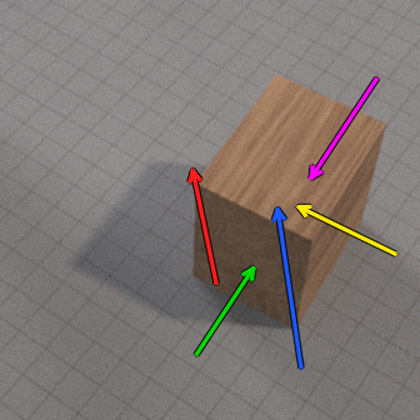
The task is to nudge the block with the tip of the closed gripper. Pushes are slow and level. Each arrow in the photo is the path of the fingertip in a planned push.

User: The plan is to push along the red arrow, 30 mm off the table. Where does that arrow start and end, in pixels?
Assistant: From [216, 283] to [192, 170]

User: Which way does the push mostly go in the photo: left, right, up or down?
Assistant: up

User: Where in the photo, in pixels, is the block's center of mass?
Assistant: [286, 202]

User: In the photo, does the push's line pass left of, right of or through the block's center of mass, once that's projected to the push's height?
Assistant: Left of it

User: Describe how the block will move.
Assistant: It slides, and turns clockwise by about 40° (seen from above).
